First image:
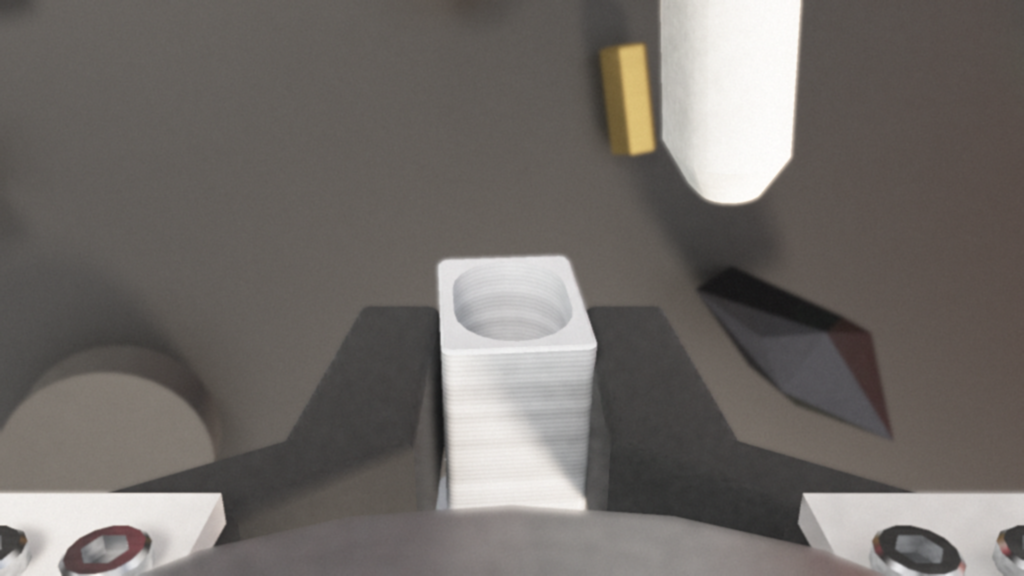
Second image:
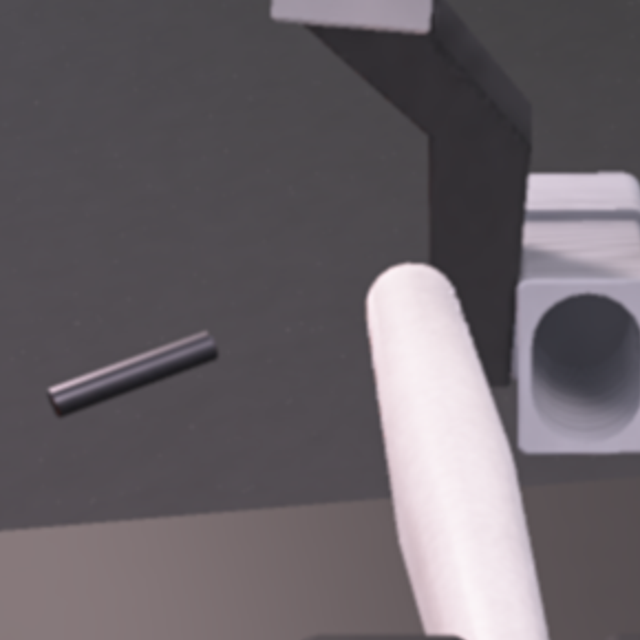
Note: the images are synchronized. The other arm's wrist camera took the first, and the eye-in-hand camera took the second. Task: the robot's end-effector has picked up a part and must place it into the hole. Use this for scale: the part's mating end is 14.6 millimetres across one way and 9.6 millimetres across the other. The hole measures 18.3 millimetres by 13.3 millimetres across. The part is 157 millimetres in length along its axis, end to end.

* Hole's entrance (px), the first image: x=511, y=298
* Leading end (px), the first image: x=723, y=184
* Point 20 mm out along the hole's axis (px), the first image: x=513, y=129
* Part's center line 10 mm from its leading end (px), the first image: x=725, y=81
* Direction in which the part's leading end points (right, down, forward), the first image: [0.10, 0.86, 0.49]
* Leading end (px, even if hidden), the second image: x=413, y=323
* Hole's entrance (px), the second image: x=587, y=369
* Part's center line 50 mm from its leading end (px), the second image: x=447, y=465
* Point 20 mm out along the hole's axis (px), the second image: x=592, y=417
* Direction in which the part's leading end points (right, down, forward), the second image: [-0.10, -0.37, 0.92]
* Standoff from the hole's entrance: 17 mm
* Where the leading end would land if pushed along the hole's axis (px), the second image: x=422, y=287
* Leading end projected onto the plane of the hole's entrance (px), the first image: x=701, y=337
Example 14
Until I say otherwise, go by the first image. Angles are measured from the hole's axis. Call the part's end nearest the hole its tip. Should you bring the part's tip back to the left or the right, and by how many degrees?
The left, 6°
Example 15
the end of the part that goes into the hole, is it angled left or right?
right
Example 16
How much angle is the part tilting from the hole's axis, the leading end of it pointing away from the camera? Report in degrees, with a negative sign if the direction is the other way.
2
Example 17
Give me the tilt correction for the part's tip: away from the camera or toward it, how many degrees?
Toward the camera, 2°
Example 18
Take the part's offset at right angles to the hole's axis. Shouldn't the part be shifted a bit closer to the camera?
No
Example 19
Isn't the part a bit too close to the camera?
Yes
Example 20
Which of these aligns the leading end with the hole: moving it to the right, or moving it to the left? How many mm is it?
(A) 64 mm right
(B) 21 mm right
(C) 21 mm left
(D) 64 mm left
C
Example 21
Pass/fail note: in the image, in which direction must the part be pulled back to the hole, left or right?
Left
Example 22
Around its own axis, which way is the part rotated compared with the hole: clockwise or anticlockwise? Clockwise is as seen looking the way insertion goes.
Anticlockwise
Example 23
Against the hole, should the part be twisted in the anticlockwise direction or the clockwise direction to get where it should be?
clockwise
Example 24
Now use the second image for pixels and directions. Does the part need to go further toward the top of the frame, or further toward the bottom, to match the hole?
Further toward the bottom
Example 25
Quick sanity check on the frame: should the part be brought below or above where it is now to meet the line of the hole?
Below
